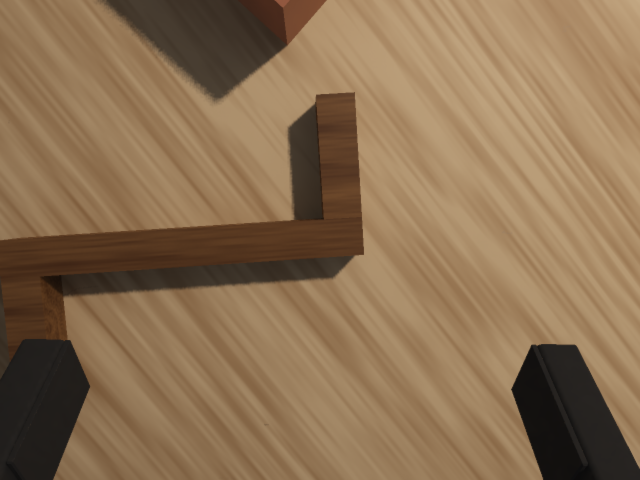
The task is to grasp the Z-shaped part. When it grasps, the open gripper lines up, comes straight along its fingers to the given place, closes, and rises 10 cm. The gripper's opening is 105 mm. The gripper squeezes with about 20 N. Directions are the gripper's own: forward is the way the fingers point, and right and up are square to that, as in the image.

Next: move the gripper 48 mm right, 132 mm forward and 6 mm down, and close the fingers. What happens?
It's held firmly, and lifts cleanly.

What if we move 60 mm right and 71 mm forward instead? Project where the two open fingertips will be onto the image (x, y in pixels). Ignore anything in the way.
(327, 198) and (623, 203)

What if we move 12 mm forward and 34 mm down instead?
(125, 401) and (476, 404)

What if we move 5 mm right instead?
(103, 363) and (541, 367)
